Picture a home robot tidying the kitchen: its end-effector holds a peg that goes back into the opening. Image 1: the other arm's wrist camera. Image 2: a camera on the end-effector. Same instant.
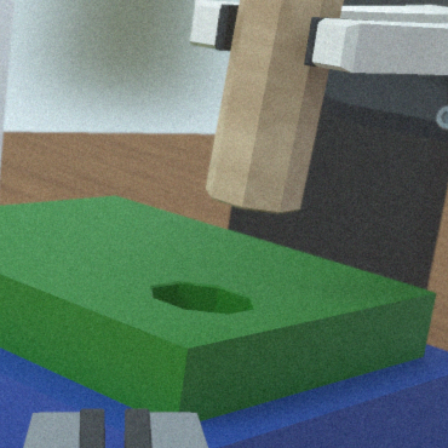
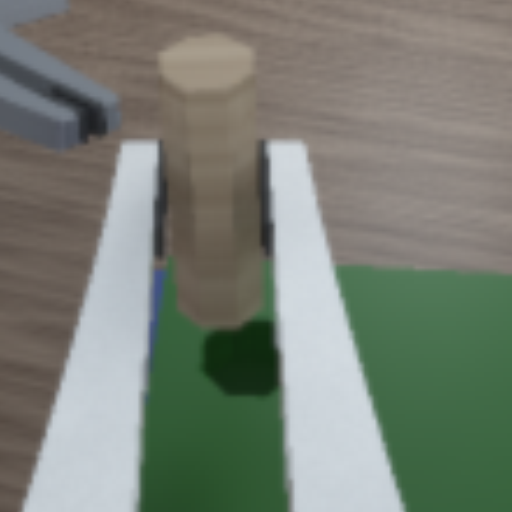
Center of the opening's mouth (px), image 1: (202,297)
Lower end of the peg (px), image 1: (251,200)
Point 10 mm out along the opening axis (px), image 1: (212,228)
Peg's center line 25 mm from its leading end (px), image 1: (288,14)
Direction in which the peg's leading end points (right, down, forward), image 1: [-0.15, 0.93, 0.34]
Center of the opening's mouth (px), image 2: (248,355)
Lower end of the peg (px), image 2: (220,296)
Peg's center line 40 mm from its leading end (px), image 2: (206,69)
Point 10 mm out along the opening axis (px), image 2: (249,308)
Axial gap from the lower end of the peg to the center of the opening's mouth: 14.6 mm
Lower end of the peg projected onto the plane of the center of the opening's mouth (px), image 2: (220,367)
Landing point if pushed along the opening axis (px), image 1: (236,302)
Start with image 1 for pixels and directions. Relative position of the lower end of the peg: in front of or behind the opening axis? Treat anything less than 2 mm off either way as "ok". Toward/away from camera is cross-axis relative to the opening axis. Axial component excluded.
ok
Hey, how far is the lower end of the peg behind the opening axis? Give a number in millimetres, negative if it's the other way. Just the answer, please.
-0.6
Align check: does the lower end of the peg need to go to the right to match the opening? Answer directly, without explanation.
No
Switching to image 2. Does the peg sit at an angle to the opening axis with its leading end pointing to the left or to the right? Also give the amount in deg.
Right, 3°
